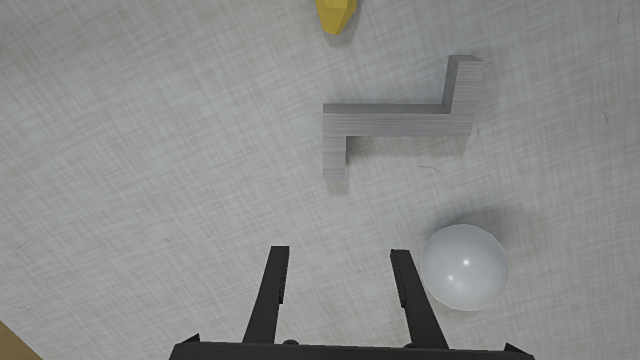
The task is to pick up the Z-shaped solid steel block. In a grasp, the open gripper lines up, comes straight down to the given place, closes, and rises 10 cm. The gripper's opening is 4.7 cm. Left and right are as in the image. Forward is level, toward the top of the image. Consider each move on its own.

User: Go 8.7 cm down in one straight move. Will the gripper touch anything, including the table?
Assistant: No

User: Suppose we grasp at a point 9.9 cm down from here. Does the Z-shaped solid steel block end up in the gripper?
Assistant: Yes.

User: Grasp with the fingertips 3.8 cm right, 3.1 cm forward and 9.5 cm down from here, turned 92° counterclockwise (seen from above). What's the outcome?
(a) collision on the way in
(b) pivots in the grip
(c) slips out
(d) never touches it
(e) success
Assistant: e

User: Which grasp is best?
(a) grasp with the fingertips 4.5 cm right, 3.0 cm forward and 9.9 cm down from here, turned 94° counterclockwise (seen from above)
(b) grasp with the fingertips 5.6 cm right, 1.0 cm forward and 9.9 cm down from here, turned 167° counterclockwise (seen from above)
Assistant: (a)

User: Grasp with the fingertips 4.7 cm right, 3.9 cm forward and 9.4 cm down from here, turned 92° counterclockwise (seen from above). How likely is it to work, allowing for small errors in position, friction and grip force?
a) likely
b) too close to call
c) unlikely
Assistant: a

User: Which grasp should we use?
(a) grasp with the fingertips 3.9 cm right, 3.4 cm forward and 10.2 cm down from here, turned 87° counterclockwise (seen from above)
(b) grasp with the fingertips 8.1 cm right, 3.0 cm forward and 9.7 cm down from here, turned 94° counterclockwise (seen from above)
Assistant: (a)

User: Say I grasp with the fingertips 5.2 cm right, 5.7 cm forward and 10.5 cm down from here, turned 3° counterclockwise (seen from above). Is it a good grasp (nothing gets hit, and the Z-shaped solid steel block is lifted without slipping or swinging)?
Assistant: No

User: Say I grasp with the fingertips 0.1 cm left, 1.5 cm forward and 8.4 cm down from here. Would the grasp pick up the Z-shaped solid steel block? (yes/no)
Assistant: no

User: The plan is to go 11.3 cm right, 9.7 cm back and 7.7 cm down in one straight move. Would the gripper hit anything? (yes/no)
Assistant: yes
